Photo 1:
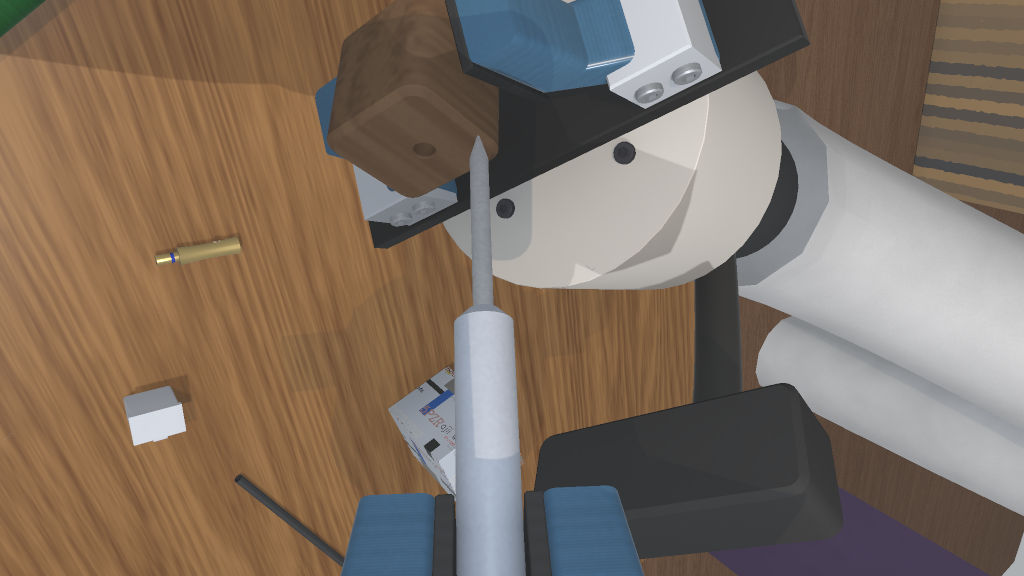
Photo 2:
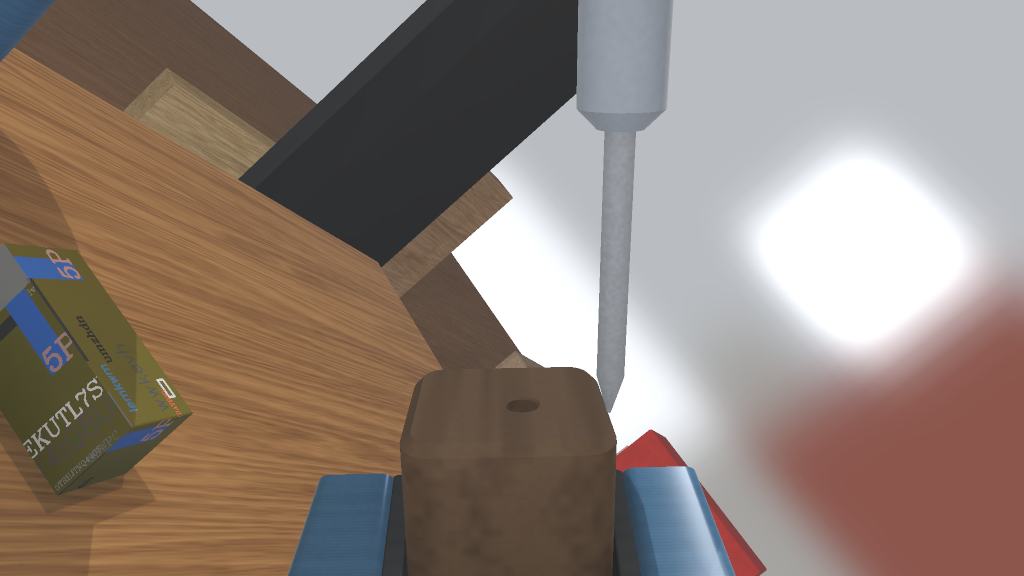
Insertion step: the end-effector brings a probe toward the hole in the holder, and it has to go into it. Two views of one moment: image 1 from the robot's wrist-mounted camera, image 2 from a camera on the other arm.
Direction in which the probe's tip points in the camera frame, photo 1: [-0.04, -0.90, 0.43]

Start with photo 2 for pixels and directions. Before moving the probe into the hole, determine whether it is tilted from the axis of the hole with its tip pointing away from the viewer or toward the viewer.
Away

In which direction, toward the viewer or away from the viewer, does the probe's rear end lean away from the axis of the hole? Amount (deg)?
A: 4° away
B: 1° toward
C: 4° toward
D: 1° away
C
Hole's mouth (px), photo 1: (424, 150)

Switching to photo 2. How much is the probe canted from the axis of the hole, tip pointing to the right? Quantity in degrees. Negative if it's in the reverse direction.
0

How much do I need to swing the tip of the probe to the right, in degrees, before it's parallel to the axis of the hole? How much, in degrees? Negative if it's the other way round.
0
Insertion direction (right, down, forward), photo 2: [0.01, 0.96, 0.28]
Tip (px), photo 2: (608, 411)
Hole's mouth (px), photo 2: (521, 404)

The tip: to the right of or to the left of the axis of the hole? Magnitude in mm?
10.2 mm right

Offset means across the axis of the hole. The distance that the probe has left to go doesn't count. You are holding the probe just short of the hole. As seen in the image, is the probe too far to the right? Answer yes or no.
Yes
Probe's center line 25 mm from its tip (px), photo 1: (482, 267)
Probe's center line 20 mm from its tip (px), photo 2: (615, 245)
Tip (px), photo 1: (478, 136)

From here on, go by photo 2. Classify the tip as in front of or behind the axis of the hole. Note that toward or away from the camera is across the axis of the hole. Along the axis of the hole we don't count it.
In front

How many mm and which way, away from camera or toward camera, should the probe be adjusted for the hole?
1.8 mm away from the camera.
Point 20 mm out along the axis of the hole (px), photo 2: (520, 239)
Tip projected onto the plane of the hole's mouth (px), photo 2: (608, 413)
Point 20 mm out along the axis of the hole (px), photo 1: (416, 248)
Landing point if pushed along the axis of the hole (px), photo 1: (478, 135)

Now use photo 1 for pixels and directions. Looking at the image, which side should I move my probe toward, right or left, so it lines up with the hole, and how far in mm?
Left, 9.1 mm

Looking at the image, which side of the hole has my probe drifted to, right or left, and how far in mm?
Right, 9.1 mm
